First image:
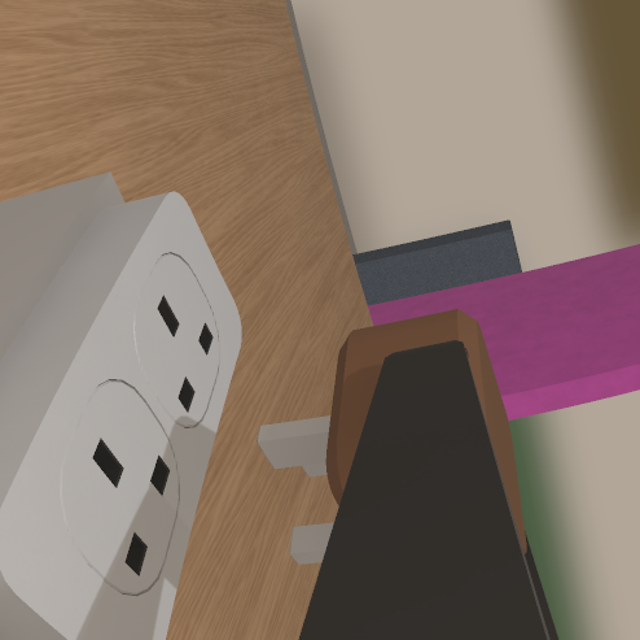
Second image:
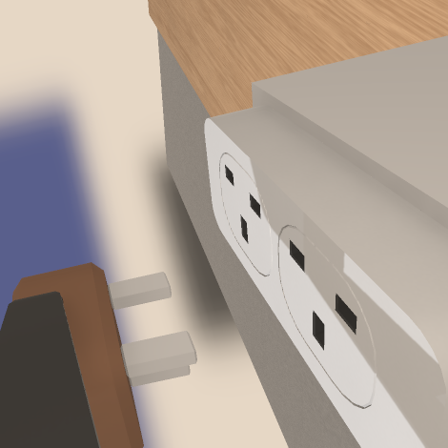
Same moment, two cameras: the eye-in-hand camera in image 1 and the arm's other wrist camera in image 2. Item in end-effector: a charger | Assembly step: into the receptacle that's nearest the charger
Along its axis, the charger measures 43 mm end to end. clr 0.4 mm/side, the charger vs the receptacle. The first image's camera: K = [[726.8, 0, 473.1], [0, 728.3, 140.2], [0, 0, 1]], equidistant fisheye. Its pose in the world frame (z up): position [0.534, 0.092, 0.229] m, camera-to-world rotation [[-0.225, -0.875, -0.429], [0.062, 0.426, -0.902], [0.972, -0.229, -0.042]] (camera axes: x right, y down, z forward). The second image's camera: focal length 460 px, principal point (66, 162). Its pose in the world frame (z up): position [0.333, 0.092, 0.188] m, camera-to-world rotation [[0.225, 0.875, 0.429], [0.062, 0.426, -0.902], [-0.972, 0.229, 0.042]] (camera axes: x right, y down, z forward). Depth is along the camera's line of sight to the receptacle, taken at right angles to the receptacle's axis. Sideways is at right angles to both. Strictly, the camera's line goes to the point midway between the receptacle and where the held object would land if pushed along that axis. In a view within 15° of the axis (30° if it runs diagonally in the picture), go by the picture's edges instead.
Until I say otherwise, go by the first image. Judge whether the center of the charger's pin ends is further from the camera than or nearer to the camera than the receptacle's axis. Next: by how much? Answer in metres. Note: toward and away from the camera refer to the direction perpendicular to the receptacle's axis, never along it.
0.0000 m
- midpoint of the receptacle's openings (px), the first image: (126, 486)
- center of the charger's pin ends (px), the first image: (280, 472)
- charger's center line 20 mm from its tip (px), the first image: (380, 458)
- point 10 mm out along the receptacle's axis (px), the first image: (166, 483)
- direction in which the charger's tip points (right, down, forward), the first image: [-0.97, 0.23, 0.04]
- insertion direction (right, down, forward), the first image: [-0.97, 0.23, 0.04]
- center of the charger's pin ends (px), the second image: (184, 338)
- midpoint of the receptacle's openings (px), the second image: (318, 309)
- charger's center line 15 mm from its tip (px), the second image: (128, 350)
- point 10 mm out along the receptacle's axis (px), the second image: (280, 317)
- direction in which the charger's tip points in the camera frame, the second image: [0.97, -0.23, -0.04]
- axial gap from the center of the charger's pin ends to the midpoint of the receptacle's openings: 0.0359 m
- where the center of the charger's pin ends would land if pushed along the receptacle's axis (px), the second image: (318, 309)
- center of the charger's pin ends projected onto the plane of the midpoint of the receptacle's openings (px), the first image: (126, 486)

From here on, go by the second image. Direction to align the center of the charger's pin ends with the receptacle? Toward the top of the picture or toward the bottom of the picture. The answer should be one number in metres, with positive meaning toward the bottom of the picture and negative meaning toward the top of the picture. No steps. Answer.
0.0000
